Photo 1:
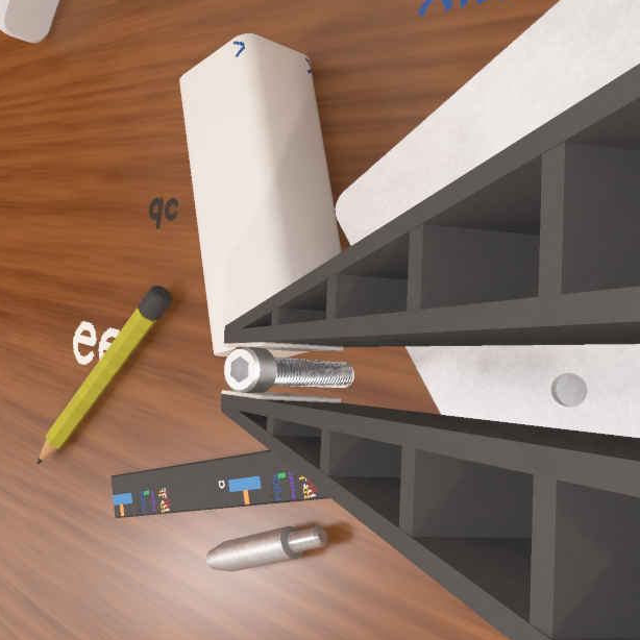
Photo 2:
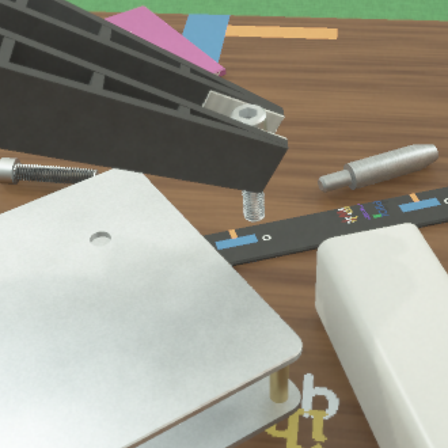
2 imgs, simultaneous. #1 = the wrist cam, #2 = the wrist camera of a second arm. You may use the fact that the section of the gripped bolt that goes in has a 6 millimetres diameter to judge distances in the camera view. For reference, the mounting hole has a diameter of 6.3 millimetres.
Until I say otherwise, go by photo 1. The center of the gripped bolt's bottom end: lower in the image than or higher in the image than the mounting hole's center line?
higher
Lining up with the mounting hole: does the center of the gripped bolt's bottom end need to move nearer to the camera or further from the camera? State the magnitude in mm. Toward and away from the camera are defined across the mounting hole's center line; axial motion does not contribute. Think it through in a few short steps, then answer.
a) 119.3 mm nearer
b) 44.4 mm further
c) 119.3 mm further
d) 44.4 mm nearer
Photo 1: tip at [343, 375], mounting hole at [568, 390]
Photo 2: tip at [254, 215], mounting hole at [100, 238]
Let g be the gap along the axis, d the offset away from photo 1's camera, and s the offset downward in photo 1
s ≈ -1.6 mm
In photo 1 it looks 43.7 mm out along the axis: 0.38 g + 0.92 d + 0.01 s = 43.7
In photo 2 it looks -0.2 mm out along the axis: 0.75 g - 0.11 d + 0.65 s = -0.2
Solving: g = 7.6 mm, d = 44.4 mm
Answer: d
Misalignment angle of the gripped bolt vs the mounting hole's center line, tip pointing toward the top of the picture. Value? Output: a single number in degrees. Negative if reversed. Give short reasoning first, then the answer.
Tip at [343, 375]
30 mm back along its center line: [256, 370]
If it were straight, that would be at [252, 371]
The difference has a component of 1.5 px toward the top of the picture
At about 4.94 px/mm, that's 1.5 / 4.94 = 0.3 mm
Its tail end leans asin(0.3 / 30) = 1° that way, so its tip points toward the bottom of the picture
Answer: -1
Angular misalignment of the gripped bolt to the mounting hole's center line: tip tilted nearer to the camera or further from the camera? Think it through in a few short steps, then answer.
Tip at [343, 375]
30 mm back along its center line: [256, 370]
If it were straight, that would be at [252, 371]
The difference has a component of 3.9 px nearer to the camera
At about 3.71 px/mm, that's 3.9 / 3.71 = 1.1 mm
Its tail end leans asin(1.1 / 30) = 2° that way, so its tip points further from the camera
Answer: further
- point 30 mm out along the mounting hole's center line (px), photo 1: [486, 388]
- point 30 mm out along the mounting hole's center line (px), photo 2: [88, 155]
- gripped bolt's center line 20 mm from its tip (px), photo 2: [251, 159]
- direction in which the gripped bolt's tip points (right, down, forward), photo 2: [0.10, 0.80, 0.59]
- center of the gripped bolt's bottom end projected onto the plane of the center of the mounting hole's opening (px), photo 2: [254, 235]
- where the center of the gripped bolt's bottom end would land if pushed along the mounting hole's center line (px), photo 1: [363, 375]
